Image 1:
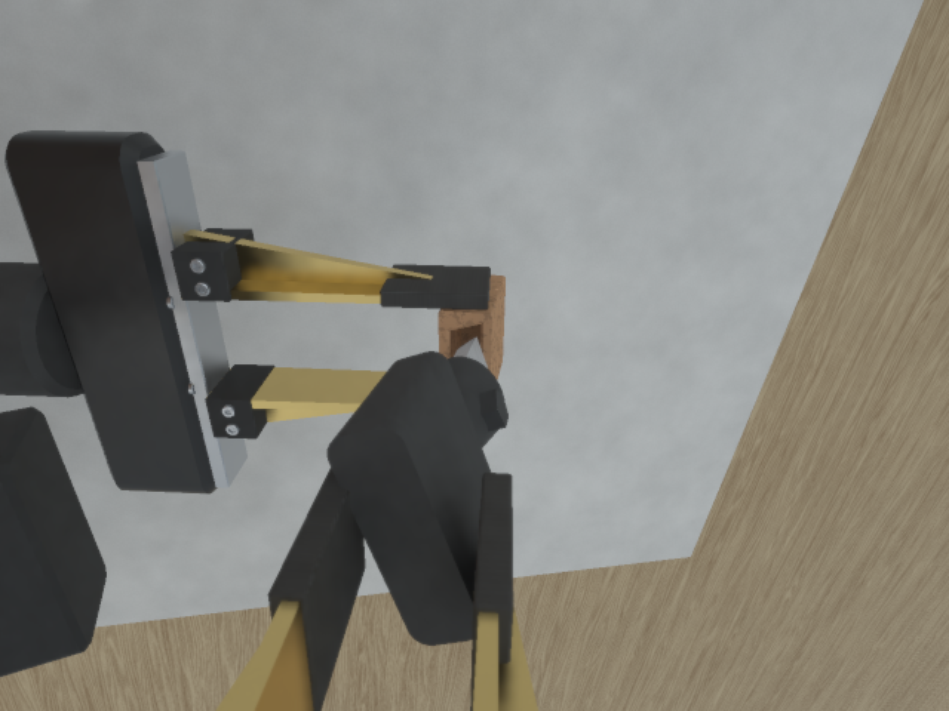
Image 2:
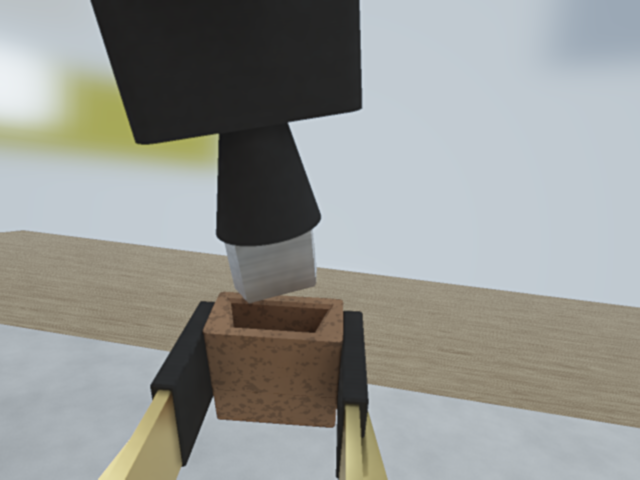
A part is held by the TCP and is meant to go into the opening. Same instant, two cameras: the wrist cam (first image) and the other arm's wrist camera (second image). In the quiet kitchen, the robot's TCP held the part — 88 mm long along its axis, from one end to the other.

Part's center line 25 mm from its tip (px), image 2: (267, 210)
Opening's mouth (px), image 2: (276, 315)
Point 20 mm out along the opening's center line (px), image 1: (453, 393)
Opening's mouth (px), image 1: (464, 363)
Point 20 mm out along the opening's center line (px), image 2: (275, 255)
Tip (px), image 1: (478, 372)
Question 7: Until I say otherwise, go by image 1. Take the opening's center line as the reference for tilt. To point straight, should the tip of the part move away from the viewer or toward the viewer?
toward
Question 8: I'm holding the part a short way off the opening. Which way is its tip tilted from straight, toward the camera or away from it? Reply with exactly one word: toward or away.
away
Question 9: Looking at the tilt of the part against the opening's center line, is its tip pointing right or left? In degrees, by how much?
2° right
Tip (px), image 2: (279, 287)
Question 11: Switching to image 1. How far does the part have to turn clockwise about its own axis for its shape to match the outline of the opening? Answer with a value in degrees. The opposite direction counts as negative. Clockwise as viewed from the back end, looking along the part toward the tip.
21
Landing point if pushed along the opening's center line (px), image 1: (481, 364)
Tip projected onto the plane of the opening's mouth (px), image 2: (280, 302)
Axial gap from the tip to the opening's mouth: 5.3 mm
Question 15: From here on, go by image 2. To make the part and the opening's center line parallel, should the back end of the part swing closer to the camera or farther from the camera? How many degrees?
1° closer
